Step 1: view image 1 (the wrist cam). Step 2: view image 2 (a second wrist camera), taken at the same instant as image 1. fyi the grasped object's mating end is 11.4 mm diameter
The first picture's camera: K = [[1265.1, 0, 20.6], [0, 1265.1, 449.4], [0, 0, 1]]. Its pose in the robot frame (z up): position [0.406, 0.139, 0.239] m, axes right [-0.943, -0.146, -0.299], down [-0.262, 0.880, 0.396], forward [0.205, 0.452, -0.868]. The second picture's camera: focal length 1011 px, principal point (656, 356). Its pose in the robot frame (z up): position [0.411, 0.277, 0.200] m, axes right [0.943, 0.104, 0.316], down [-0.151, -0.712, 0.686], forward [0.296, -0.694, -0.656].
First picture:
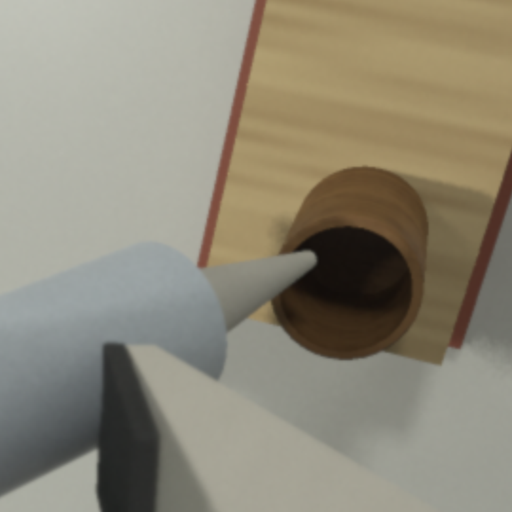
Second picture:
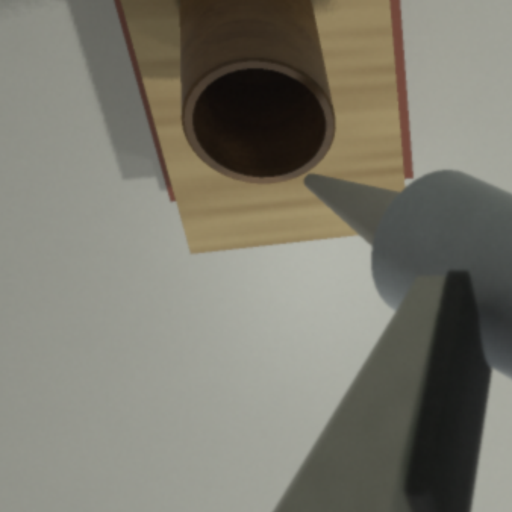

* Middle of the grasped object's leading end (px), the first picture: (309, 259)
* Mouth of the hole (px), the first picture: (344, 290)
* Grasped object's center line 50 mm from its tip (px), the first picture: (30, 380)
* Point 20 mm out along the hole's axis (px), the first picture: (332, 335)
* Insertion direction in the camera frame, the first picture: [0.30, -0.40, 0.87]
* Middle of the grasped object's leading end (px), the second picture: (310, 180)
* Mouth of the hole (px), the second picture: (260, 125)
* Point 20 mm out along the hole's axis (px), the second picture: (269, 206)
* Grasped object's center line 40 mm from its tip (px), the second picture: (495, 275)
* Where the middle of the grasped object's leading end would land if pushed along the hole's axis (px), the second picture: (306, 152)
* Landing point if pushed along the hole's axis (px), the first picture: (314, 244)

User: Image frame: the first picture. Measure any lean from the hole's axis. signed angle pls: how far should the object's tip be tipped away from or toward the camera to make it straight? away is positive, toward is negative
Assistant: +13°

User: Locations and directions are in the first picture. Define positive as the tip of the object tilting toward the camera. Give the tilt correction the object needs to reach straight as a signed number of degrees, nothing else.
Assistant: -13

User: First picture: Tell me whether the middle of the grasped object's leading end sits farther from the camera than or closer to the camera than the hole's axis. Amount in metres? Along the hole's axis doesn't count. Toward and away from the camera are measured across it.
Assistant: Closer, 0.0050 m

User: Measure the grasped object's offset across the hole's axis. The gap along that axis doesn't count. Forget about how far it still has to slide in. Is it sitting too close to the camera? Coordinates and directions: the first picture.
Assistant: Yes

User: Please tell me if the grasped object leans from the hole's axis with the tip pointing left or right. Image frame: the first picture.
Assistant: Right

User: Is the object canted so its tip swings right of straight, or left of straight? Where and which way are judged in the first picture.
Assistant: Right

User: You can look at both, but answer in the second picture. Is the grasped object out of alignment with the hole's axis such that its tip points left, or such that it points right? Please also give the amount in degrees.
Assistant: Left, 30°
